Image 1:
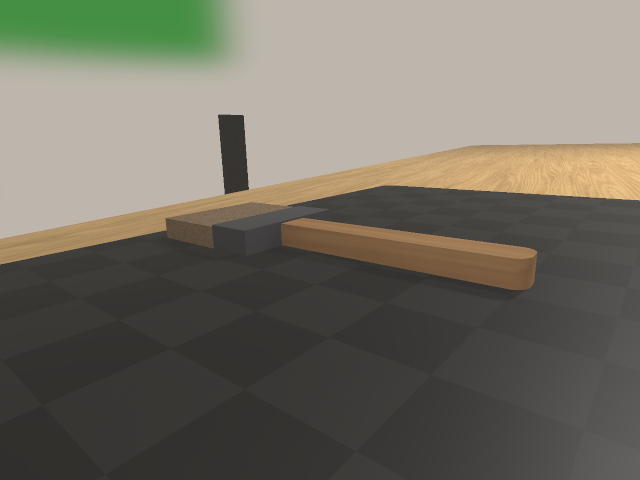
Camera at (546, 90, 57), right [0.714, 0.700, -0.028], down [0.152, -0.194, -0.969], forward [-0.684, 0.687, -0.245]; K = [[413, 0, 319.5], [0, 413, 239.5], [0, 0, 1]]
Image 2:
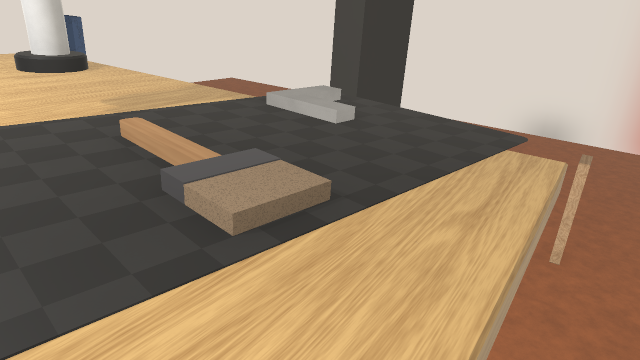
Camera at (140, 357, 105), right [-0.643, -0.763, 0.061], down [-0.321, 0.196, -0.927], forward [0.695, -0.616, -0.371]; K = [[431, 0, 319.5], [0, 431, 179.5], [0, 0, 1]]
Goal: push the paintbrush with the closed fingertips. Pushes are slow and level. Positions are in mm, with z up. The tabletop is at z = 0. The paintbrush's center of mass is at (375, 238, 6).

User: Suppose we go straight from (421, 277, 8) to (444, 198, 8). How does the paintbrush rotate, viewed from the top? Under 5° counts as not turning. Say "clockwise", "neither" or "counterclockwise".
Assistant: clockwise
